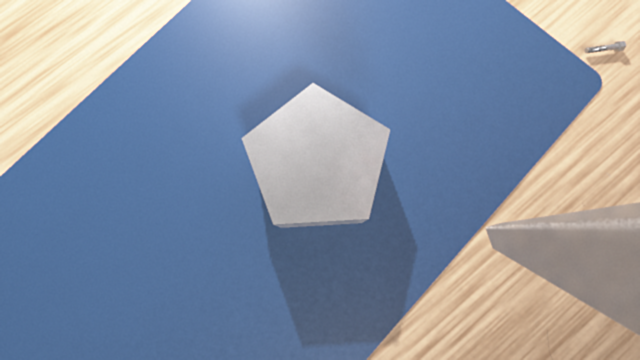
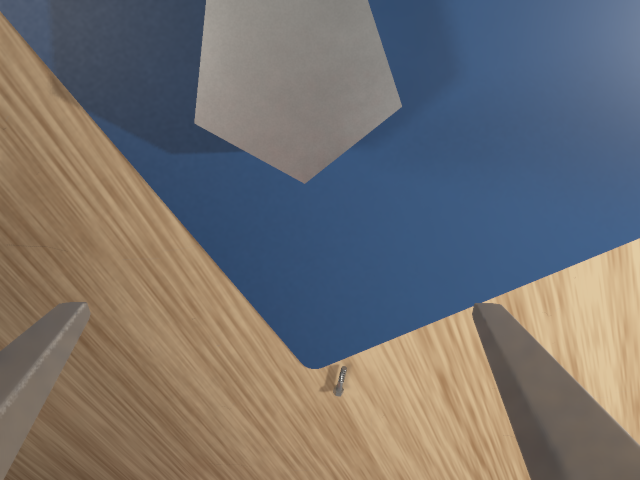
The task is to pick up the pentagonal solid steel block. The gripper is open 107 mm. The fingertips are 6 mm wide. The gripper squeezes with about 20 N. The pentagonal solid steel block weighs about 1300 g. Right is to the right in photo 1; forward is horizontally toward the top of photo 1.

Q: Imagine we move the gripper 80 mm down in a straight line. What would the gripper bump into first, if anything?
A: Nothing
